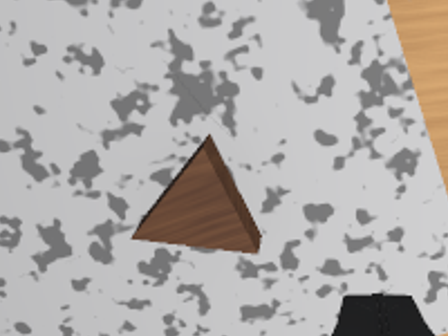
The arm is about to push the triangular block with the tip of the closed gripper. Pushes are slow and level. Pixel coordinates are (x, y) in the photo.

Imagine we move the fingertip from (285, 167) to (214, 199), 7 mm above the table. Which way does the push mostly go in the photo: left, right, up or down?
left

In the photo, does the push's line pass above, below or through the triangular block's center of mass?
Through it

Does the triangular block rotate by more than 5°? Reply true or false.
false
